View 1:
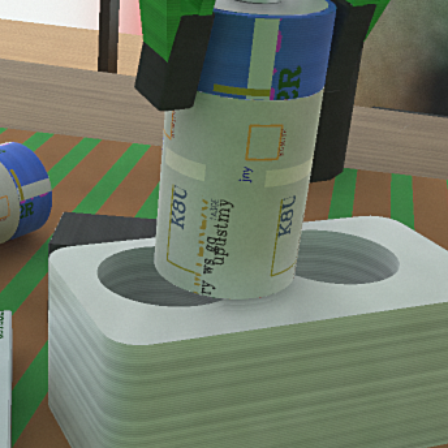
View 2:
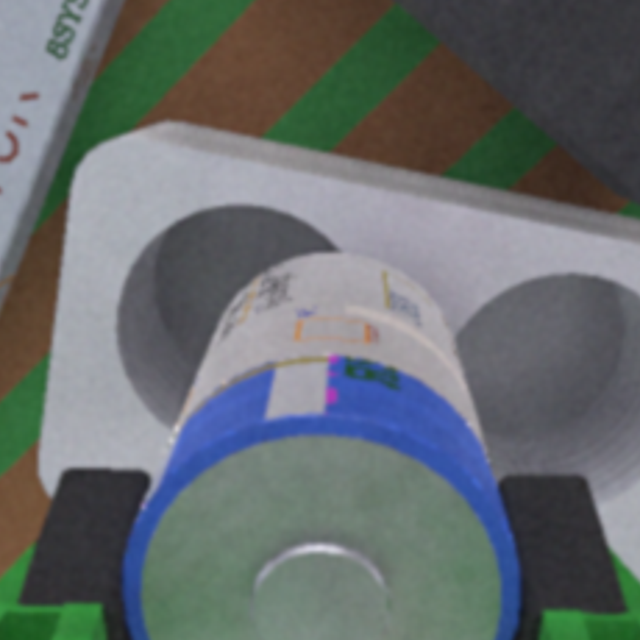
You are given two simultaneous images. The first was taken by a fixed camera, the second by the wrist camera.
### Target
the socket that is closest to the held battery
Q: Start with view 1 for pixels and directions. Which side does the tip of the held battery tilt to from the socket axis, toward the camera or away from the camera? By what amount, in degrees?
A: away, 3°
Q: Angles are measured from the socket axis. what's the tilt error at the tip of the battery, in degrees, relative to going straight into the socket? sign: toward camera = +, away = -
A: -3°
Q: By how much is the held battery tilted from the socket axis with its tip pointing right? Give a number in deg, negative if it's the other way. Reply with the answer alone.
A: -1
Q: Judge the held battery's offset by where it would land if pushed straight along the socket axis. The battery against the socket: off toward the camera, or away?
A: away
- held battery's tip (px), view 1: (224, 266)
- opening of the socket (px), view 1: (169, 274)
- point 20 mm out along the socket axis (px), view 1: (174, 193)
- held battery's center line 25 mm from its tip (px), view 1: (235, 165)
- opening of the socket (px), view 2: (243, 334)
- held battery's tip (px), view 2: (333, 375)
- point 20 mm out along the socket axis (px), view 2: (230, 373)
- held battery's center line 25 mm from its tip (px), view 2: (329, 444)
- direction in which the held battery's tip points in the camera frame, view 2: [0.02, -0.39, 0.92]
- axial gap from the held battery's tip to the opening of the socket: 1.7 mm
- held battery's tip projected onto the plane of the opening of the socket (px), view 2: (333, 372)
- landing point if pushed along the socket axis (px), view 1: (223, 273)
